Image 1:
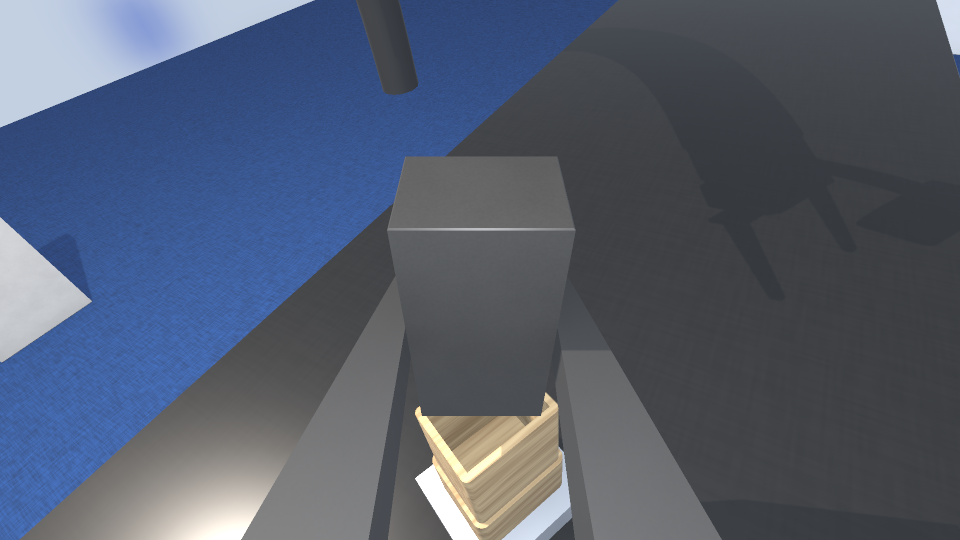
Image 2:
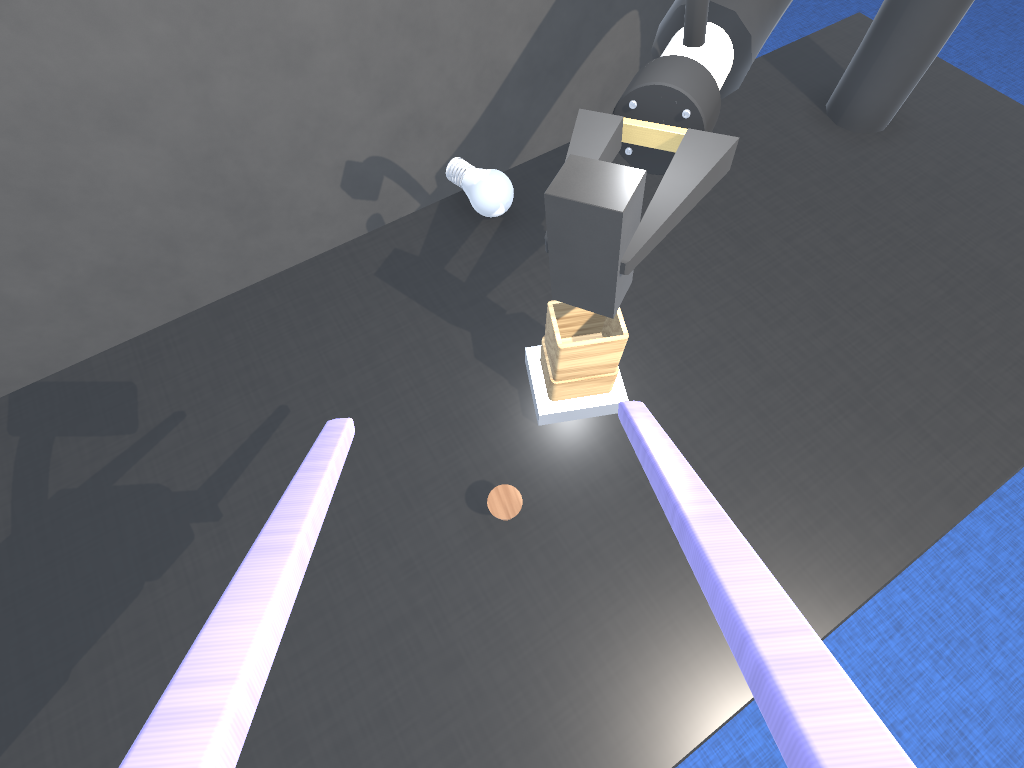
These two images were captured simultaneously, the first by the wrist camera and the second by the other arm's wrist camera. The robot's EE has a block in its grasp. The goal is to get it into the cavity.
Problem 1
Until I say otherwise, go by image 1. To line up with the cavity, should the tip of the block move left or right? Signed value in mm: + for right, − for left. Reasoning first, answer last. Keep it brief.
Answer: Tip at [481, 376], cavity at [485, 409]
Gap along the axis ≈ 28.0 mm
Pushed straight in, it lands at [489, 413]
Its miss has a component of 2.8 px right
Scale that way ≈ 2.38 px/mm
Offset = 2.8 / 2.38 = 1.2 mm
Answer: -1.2
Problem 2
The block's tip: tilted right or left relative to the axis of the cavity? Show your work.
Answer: Tip at [481, 376]
50 mm back along its center line: [481, 282]
If it were straight, that would be at [461, 284]
The difference has a component of 20.0 px right
At about 3.37 px/mm, that's 20.0 / 3.37 = 5.9 mm
Its tail end leans asin(5.9 / 50) = 7° that way, so its tip points left
Answer: left
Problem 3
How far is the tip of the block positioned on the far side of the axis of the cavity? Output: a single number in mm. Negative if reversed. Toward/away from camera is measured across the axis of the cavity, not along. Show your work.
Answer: Image 1: tip at [481, 376], cavity at [485, 409]
Image 2: tip at [592, 290], cavity at [587, 319]
Let g be the gap along the axis, d the offset away from image 1's camera, and s the offset to the right in image 1
s ≈ 1.2 mm
In image 1 it looks 11.6 mm out along the axis: 0.49 g + 0.87 d - 0.01 s = 11.6
In image 2 it looks 18.1 mm out along the axis: 0.58 g - 0.81 d + 0.03 s = 18.1
Solving: g = 27.9 mm, d = -2.3 mm
Answer: -2.3
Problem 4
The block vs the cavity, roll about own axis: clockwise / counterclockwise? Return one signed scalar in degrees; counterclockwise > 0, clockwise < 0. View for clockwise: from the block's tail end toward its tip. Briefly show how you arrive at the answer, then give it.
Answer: Across its tip, its midline runs from [426, 376] to [536, 376]
Matched to the cavity, that would run from [434, 406] to [523, 349]
So it's rolled about 37° clockwise
Answer: -37
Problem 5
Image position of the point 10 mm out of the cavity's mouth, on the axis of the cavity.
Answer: [482, 396]
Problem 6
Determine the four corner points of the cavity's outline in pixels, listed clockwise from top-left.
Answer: [422, 411], [500, 356], [549, 406], [467, 472]
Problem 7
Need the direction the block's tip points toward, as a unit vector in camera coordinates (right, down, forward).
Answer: [0.00, 0.72, 0.69]
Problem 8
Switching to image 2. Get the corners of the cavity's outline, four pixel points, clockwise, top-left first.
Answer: [552, 304], [611, 295], [623, 334], [562, 343]
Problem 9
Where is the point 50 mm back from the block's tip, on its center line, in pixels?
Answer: [593, 231]
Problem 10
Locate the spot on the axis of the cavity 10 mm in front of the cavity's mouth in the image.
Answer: [589, 310]
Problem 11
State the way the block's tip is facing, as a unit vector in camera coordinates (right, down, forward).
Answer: [0.12, 0.49, 0.86]
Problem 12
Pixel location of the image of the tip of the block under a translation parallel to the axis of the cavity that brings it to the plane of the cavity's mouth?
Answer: [586, 316]
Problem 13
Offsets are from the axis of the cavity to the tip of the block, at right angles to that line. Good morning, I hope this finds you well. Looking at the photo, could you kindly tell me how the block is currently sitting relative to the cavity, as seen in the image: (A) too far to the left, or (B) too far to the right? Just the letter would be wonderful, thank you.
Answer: A
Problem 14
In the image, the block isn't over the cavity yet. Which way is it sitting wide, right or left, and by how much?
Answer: Left, 1.1 mm
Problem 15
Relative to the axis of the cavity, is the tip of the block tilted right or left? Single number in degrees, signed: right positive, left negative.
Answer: +7
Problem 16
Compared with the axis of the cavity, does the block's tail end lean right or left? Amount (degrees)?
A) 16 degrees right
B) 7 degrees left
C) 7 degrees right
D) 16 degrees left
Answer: B
